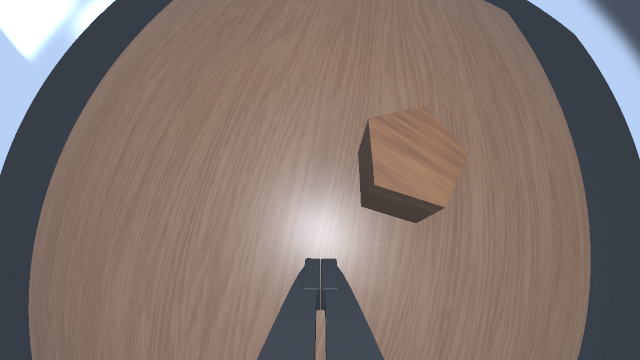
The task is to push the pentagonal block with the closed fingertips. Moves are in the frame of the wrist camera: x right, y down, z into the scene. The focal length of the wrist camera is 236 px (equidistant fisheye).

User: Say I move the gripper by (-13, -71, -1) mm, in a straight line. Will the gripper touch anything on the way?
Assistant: No.
